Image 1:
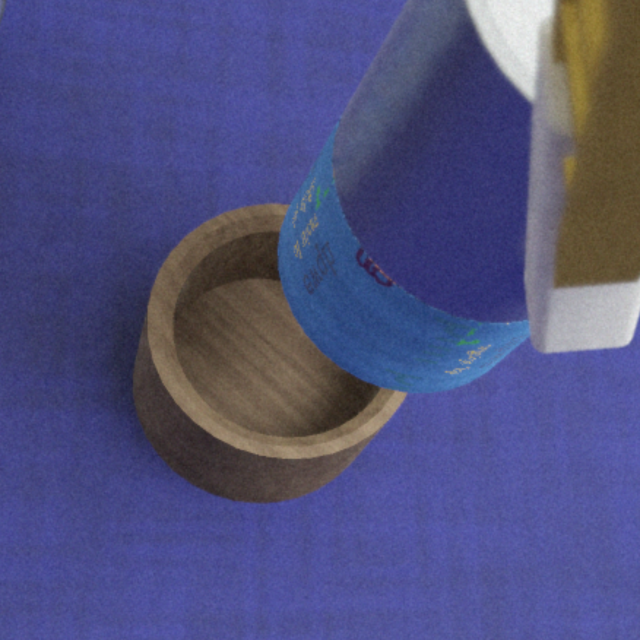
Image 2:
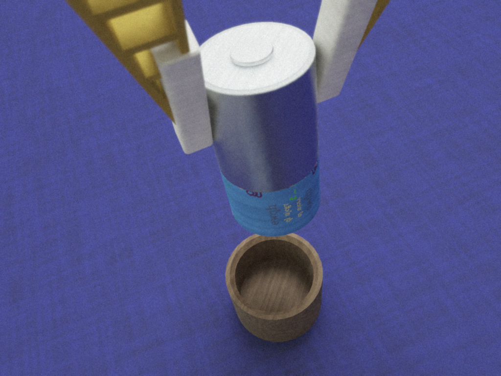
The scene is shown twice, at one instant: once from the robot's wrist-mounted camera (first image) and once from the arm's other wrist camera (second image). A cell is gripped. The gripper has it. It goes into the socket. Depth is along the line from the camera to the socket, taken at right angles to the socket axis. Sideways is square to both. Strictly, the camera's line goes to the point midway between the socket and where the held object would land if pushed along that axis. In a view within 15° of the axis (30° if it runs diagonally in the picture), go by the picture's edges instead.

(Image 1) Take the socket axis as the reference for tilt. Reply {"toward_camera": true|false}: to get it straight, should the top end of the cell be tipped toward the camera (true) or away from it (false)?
{"toward_camera": true}
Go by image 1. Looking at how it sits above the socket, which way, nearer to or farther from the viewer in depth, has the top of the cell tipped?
Away from the viewer
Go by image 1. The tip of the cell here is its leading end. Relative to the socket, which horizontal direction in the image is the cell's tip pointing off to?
Left
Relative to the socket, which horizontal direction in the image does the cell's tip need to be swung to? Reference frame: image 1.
Right
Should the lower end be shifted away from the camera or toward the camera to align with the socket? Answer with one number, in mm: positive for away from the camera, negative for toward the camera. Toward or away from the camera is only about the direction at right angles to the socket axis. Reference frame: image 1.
+2.5
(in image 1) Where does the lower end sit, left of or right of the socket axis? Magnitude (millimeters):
Right, 9.9 mm
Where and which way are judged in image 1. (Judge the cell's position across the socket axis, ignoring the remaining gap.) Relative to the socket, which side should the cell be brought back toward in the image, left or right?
Left
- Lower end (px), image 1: [405, 270]
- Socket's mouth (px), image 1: [288, 326]
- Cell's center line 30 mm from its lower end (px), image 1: [497, 160]
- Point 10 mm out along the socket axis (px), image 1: [301, 303]
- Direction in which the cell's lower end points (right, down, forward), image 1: [-0.41, 0.34, 0.85]
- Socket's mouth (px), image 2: [273, 271]
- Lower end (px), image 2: [275, 199]
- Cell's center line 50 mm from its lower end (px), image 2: [257, 88]
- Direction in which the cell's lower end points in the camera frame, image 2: [0.14, 0.64, 0.75]
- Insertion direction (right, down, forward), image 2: [0.11, 0.60, 0.79]
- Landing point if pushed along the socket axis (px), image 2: [281, 251]
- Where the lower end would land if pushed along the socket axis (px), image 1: [337, 372]
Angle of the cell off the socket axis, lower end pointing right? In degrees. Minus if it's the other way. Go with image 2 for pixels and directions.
+1
